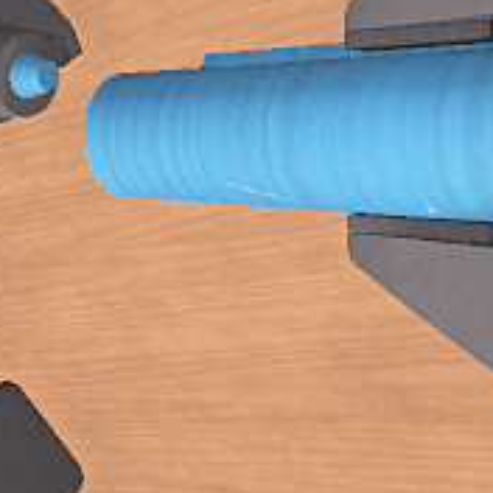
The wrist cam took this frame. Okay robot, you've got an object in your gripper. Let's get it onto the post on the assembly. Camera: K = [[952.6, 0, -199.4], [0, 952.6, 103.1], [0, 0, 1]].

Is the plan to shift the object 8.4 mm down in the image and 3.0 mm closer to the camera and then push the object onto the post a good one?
No. That move goes the wrong way. Swing the object's tail end 5° down in the image and 2° closer to the camera, pivoting on its leading end. Shift the object 8.4 mm up in the image and 3.0 mm closer to the camera. Then guide it straight on.
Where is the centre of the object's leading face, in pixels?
(125, 135)
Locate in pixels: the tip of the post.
(48, 76)
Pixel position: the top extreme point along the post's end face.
(50, 61)
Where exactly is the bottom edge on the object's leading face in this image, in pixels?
(124, 197)
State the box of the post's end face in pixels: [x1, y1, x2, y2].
[38, 61, 59, 90]
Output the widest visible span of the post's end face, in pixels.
29
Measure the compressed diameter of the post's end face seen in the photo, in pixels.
21
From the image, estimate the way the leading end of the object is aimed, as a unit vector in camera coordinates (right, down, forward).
[-0.53, 0.03, 0.85]
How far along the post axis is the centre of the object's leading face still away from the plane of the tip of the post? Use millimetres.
14.1 mm
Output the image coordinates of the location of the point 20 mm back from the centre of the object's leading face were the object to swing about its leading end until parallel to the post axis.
(241, 147)
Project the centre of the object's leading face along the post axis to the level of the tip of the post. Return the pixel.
(58, 127)
